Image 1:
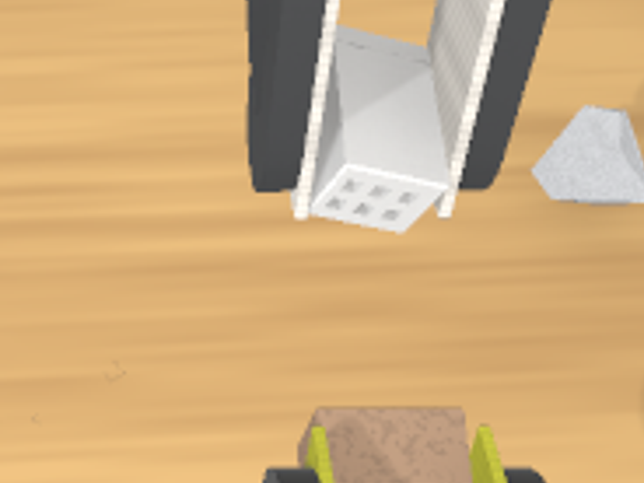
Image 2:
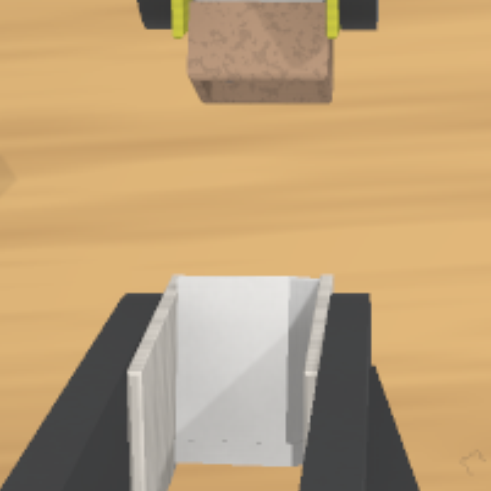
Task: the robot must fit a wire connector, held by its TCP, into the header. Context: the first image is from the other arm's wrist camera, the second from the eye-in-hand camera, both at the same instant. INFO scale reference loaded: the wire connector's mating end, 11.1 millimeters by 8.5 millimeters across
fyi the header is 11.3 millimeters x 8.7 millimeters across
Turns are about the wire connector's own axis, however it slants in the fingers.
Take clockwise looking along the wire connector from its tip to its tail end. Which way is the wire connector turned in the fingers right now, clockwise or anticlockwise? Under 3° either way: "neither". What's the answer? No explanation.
clockwise
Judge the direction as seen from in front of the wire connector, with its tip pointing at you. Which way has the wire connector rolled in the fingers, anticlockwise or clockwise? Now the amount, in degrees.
clockwise, 18°
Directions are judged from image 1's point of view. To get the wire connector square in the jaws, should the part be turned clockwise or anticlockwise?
anticlockwise
